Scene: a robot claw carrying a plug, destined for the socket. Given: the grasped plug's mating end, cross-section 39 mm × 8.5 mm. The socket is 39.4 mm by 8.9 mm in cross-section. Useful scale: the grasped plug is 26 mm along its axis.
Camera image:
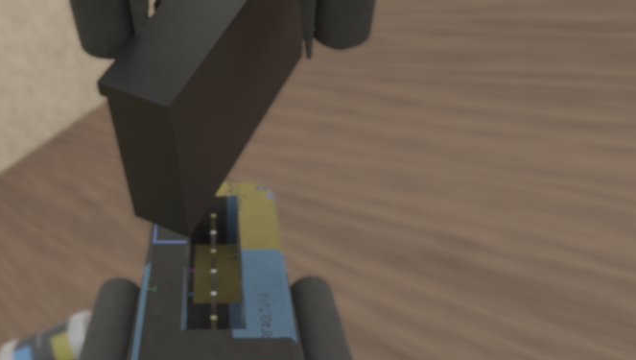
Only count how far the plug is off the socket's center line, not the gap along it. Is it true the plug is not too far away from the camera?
No
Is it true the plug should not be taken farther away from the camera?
Yes
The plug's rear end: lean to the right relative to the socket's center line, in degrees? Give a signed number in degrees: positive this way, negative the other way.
-2
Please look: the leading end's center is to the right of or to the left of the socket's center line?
right
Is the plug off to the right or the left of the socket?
It's off to the right.
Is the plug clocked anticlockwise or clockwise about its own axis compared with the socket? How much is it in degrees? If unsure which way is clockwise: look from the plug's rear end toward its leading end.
clockwise, 28 deg
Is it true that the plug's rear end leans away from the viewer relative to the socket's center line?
no
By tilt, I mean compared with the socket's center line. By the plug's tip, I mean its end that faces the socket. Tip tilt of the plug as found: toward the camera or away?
As found, the tip is tilted 25° away from the camera.
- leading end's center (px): [225, 131]
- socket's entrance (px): [213, 252]
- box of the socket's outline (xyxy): [180, 195, 246, 330]
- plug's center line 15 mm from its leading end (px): [221, 54]
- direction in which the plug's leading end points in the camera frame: [0.03, 0.57, 0.82]
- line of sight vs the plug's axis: 42 deg
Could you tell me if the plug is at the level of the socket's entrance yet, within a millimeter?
no
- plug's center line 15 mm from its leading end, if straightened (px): [225, 30]
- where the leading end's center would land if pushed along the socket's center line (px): [225, 241]
